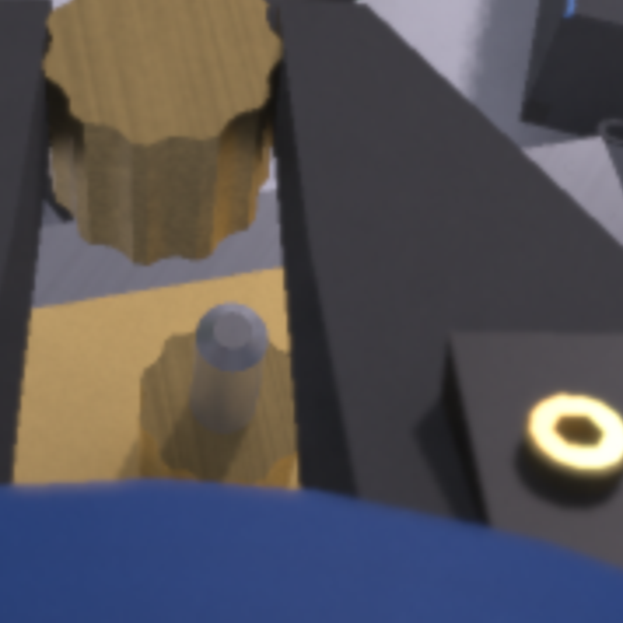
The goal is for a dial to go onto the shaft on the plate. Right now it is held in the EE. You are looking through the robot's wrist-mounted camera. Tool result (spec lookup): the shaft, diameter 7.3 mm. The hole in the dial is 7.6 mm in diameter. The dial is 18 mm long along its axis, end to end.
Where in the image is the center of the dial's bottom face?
(160, 171)

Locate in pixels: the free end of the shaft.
(232, 330)

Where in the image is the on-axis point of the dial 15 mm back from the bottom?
(161, 67)

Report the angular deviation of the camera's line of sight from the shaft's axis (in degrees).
22.6°

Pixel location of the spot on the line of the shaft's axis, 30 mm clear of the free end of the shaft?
(251, 189)

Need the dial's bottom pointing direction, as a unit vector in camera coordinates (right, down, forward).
[-0.02, 0.65, 0.76]

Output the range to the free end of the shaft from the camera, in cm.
15.7 cm

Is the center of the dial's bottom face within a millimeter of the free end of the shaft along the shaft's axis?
no

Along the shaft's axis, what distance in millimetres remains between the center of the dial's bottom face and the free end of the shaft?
25 mm

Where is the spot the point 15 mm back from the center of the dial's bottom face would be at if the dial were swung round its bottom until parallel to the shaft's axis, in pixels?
(162, 81)

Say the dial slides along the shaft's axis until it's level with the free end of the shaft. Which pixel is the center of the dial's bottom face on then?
(156, 289)

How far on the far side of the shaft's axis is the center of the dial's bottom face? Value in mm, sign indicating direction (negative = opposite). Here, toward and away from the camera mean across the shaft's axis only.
4

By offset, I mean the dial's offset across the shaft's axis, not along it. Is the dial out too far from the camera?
Yes

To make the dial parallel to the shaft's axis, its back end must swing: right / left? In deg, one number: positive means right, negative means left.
0.6

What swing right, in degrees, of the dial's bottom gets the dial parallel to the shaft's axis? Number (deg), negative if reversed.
-0.6

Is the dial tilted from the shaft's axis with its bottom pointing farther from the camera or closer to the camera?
closer

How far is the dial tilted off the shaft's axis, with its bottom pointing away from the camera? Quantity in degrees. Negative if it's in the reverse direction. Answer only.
-5.1

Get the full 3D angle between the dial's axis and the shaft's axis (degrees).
5.2°
